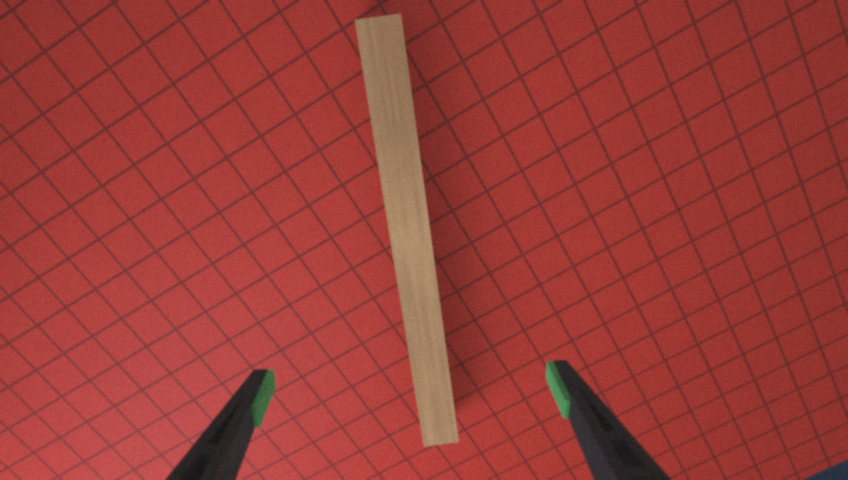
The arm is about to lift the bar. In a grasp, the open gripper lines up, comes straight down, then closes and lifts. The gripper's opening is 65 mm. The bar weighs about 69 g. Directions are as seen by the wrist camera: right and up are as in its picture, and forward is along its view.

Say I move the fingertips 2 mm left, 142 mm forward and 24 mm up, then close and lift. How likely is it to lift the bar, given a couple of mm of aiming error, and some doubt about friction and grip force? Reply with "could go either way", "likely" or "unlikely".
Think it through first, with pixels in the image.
Open fingertips: (350, 258) and (478, 255)
Their height above the table: 21 mm
Way in: clear.
The fingers overlap it by 4 mm from their tips.
Width at the pads: 20 mm
Once gripped, the pads press on it about 5° from head-on.
Weight: about 69 g
Center of mass: (413, 251), 1 mm horizontally from the middle of where it's gripped
The pads can hold that.
Answer: likely

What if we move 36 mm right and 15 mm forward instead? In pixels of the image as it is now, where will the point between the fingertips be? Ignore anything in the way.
(547, 359)

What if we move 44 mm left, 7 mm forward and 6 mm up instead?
(238, 342)

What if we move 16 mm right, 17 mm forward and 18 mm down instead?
(473, 424)

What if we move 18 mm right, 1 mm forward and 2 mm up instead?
(486, 363)

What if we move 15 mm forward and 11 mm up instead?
(412, 319)

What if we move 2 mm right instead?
(420, 373)

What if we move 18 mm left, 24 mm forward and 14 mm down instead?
(349, 400)
